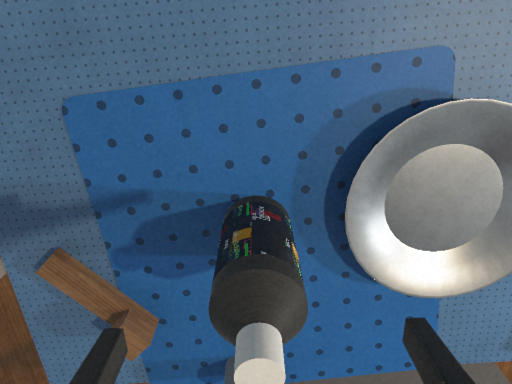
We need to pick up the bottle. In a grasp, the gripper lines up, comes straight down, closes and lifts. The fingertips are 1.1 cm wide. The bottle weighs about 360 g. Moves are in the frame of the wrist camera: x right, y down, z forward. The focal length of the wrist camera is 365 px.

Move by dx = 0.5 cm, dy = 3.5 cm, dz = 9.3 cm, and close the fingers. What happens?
It's held firmly, and lifts cleanly.
